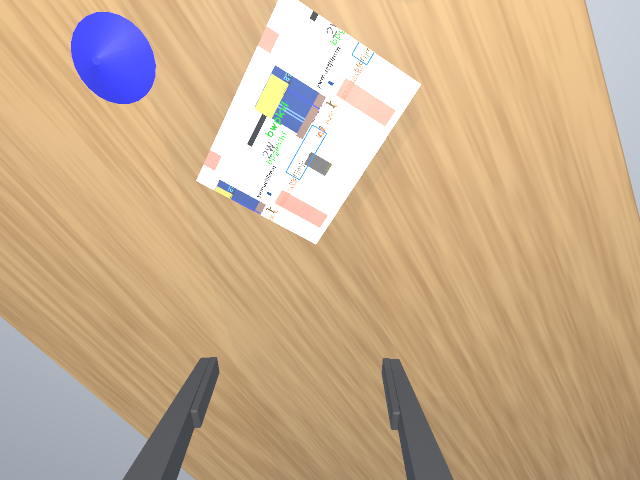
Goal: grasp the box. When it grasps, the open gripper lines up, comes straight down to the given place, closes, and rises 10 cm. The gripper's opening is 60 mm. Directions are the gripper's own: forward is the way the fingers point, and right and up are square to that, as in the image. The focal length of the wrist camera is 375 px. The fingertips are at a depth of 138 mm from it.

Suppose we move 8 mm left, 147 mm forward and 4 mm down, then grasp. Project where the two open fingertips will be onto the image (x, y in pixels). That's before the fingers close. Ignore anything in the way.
[261, 218] and [344, 218]

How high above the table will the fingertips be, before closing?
20 mm

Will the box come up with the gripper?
No
